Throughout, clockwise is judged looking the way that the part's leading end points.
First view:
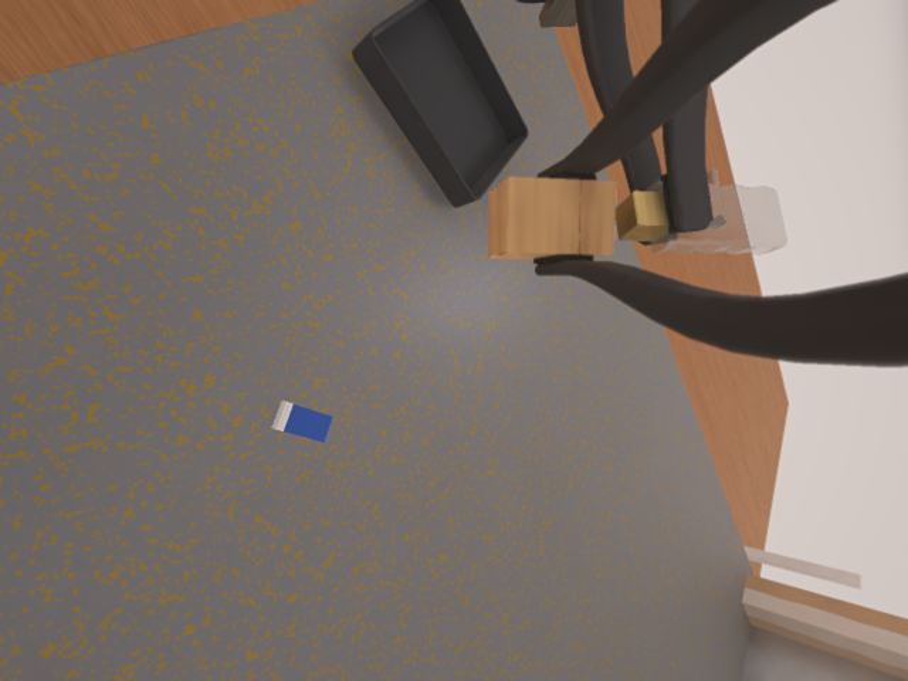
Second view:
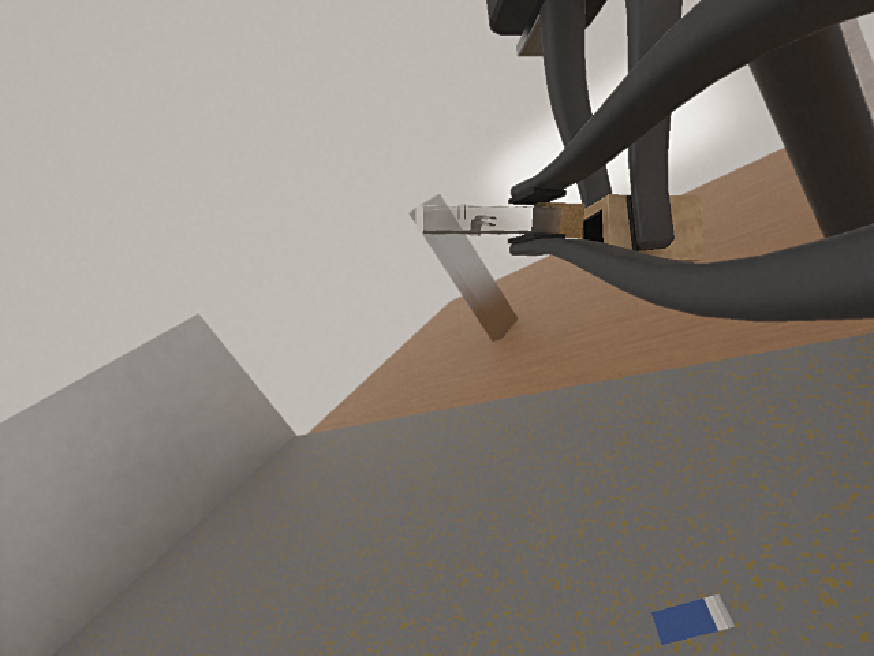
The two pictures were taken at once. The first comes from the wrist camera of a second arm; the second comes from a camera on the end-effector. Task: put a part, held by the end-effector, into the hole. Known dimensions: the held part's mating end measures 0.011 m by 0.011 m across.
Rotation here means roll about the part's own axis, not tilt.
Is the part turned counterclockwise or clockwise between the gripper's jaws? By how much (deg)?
Clockwise, 10°
